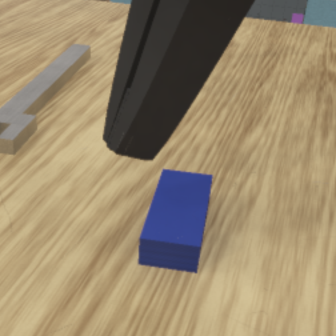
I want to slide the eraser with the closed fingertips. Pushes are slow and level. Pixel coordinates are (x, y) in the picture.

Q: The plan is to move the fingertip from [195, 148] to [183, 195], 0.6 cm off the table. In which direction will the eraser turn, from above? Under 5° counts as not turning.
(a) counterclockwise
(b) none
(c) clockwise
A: b
